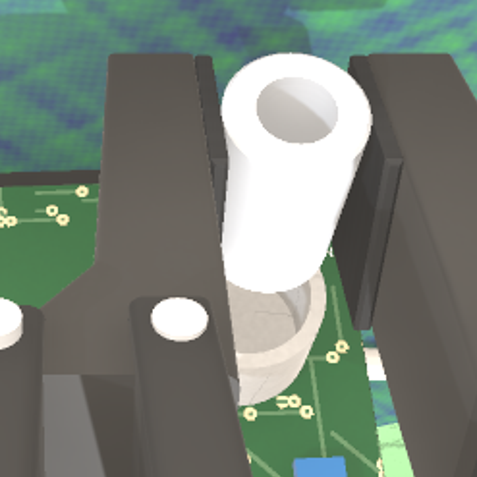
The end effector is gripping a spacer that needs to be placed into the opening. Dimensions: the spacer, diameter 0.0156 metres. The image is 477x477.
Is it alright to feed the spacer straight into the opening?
No. Shift the spacer 4.6 mm toward the camera. Then push it straight in.
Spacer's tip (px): (263, 235)
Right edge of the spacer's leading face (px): (325, 252)
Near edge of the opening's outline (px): (227, 350)
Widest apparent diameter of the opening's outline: 135 px
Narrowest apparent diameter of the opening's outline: 120 px
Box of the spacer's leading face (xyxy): [200, 181, 327, 291]
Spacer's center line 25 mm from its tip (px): (294, 120)
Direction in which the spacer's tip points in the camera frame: [0.00, 0.53, 0.85]
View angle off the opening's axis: 25°
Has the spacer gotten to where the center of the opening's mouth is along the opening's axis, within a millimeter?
No
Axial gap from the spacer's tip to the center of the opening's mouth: 7.2 mm
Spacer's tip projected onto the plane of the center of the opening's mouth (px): (256, 260)
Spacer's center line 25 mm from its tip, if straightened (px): (294, 128)
